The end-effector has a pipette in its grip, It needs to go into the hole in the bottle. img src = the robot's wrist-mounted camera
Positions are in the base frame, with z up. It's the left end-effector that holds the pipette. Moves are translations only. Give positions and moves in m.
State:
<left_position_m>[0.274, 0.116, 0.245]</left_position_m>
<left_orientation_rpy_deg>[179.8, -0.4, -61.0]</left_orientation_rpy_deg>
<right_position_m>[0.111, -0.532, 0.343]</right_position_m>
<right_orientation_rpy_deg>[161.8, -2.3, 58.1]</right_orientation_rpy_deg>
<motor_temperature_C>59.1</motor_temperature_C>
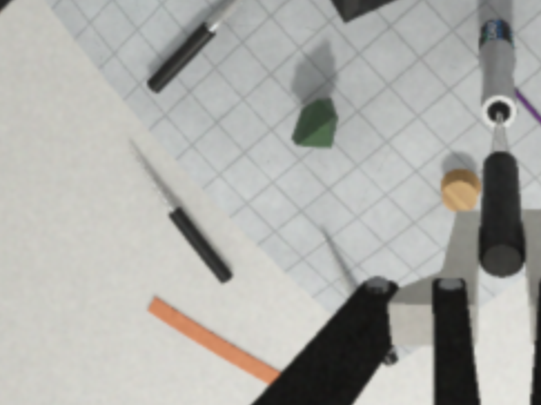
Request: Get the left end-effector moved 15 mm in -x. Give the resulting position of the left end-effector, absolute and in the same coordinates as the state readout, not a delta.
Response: [0.259, 0.116, 0.245]
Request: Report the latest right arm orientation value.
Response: [161.8, -2.3, 58.1]
